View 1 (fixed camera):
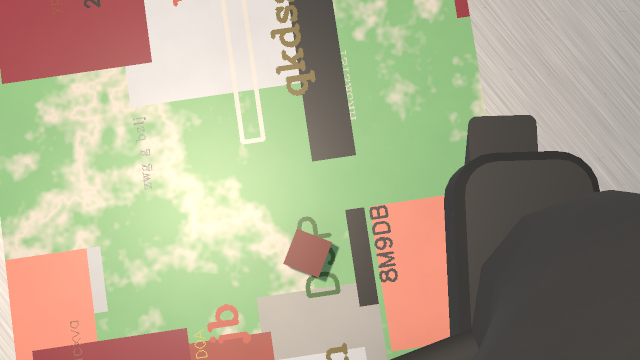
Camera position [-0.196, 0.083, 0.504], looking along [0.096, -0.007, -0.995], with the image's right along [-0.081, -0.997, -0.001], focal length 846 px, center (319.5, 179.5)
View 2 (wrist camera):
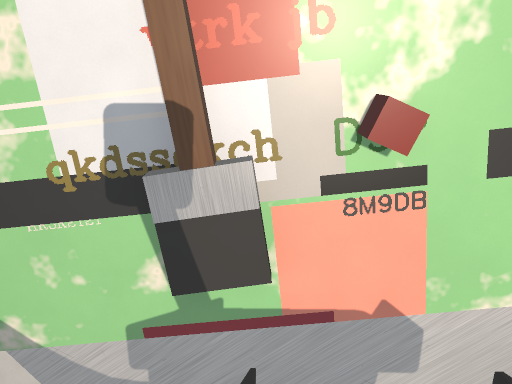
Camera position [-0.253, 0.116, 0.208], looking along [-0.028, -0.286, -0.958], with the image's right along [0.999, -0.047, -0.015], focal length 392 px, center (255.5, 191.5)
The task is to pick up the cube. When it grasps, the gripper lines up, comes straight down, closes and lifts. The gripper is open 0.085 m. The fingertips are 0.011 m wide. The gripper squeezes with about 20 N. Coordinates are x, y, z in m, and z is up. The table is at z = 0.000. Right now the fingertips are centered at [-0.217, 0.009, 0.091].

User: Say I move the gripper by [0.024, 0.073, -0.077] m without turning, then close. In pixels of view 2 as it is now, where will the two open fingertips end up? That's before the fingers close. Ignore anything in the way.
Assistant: [300, 140] and [473, 140]

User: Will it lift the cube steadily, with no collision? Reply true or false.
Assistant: true
